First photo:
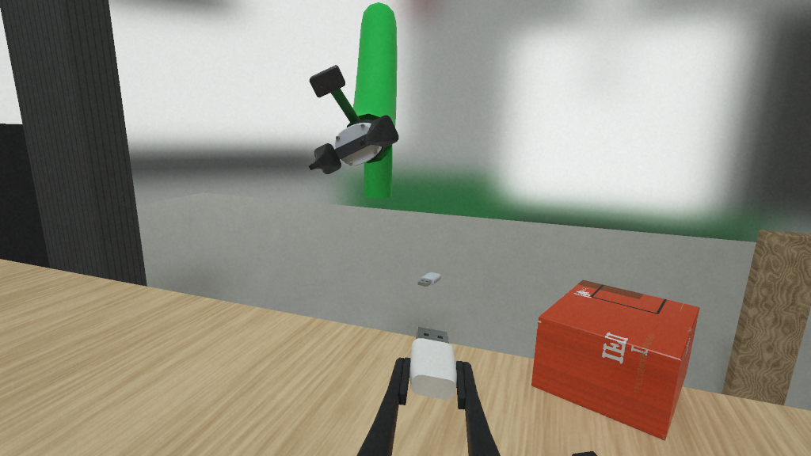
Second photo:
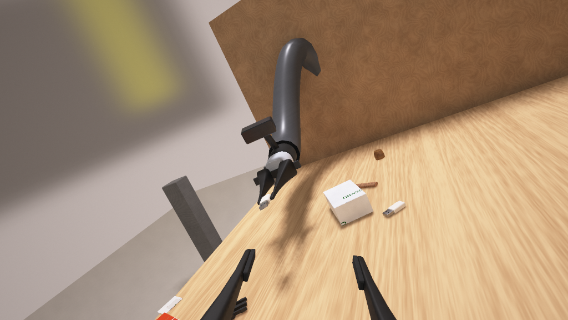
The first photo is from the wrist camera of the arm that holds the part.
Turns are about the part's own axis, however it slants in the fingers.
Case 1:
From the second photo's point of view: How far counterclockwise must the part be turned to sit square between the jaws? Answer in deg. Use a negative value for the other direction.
-9

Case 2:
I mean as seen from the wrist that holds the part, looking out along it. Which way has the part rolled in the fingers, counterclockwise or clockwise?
Clockwise

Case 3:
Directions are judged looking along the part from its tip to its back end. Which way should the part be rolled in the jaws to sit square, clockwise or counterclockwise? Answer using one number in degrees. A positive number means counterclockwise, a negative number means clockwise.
-9
